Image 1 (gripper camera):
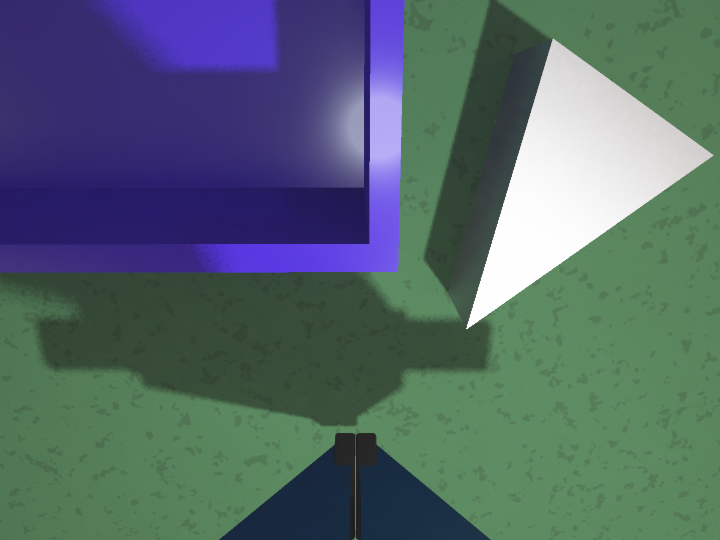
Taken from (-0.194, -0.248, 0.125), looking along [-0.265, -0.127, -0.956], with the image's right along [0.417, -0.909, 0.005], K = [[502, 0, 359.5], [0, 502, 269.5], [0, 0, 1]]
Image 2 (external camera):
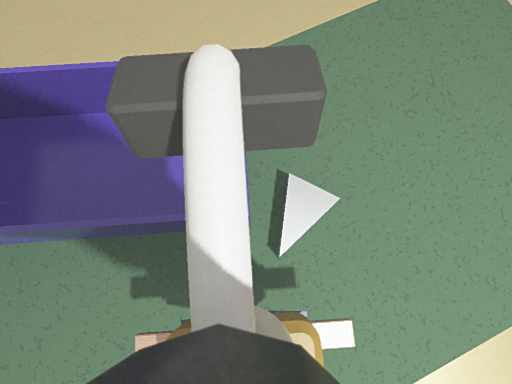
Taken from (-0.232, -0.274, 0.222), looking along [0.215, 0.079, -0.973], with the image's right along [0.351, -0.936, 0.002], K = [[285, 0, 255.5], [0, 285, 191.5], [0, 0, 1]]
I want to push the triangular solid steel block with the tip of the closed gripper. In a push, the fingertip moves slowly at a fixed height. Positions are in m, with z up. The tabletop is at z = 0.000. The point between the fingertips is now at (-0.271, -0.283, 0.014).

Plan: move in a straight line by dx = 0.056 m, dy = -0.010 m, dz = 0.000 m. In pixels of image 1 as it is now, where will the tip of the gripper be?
(493, 281)

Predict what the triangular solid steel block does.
It slides along with almost no turn.
